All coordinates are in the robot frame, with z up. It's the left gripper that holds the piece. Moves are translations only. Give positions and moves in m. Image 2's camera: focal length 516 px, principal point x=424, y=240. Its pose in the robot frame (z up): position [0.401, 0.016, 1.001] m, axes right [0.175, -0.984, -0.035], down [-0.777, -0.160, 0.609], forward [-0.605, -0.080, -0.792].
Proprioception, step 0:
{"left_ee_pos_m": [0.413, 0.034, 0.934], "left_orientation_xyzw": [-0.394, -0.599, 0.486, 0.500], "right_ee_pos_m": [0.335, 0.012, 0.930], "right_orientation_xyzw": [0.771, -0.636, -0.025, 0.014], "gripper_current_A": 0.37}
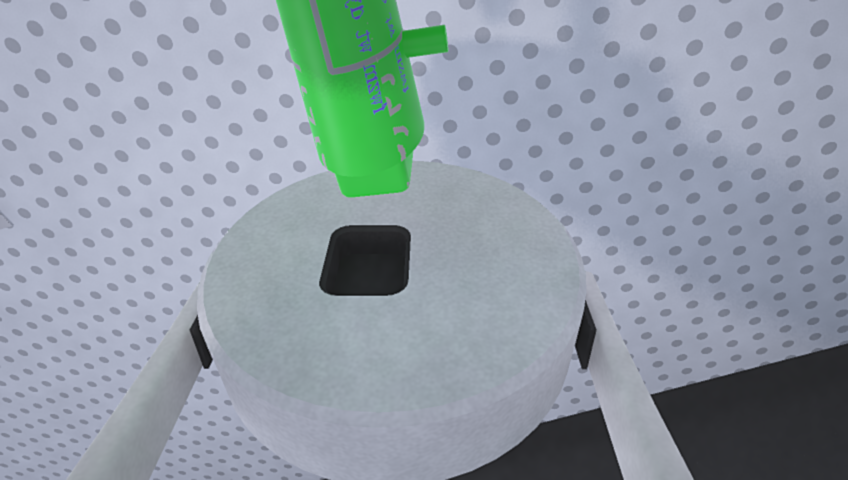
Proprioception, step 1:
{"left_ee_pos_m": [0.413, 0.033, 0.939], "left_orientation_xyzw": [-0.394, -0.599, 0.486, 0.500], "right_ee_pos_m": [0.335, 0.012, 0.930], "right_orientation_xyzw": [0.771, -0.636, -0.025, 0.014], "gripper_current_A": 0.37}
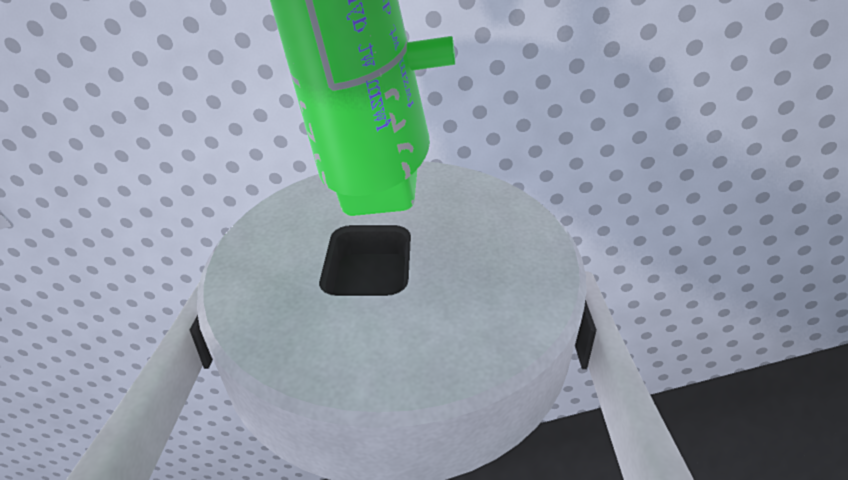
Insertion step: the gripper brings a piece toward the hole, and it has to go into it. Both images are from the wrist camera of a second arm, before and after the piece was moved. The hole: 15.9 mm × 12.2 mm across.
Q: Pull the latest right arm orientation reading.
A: [0.771, -0.636, -0.025, 0.014]
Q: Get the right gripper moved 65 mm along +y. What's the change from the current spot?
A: [0.000, 0.065, 0.000]
